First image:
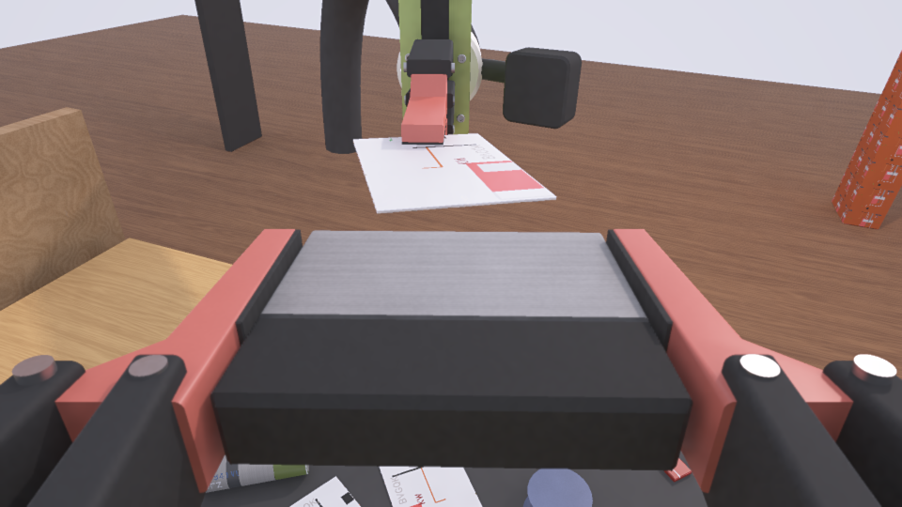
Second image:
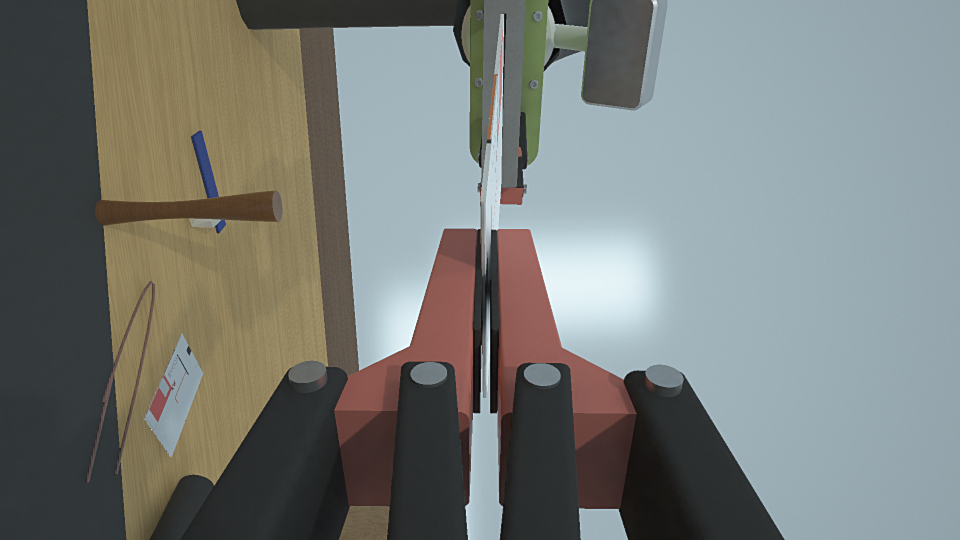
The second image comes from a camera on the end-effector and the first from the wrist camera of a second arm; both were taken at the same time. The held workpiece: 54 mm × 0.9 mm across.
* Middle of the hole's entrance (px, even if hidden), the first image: (455, 258)
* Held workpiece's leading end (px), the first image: (470, 205)
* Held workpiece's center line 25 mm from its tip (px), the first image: (450, 179)
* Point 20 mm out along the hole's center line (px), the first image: (457, 224)
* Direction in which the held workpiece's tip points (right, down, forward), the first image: [0.24, 0.43, -0.87]
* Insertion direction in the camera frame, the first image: [-0.02, 0.46, -0.89]
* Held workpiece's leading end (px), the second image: (501, 107)
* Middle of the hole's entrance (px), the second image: (501, 97)
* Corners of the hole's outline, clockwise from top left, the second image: (502, 16), (506, 17), (501, 168), (497, 168)
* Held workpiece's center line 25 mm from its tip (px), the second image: (497, 150)
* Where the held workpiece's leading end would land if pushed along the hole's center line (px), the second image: (502, 86)
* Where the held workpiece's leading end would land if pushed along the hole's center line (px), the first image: (471, 257)

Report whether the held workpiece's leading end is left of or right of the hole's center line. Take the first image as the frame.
Right

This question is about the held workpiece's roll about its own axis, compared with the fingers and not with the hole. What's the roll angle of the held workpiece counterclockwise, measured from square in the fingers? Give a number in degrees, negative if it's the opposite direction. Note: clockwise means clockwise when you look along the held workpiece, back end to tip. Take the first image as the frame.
0.6

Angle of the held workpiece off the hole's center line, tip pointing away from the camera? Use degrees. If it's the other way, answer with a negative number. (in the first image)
-0.7

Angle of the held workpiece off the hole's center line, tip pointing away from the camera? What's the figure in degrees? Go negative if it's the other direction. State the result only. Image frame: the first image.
-0.7

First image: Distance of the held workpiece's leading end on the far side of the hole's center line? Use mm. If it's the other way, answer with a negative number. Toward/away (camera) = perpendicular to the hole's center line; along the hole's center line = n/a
-0.2

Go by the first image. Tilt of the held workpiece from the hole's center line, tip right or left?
Right

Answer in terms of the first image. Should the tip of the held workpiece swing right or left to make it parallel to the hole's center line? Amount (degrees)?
15.0° left
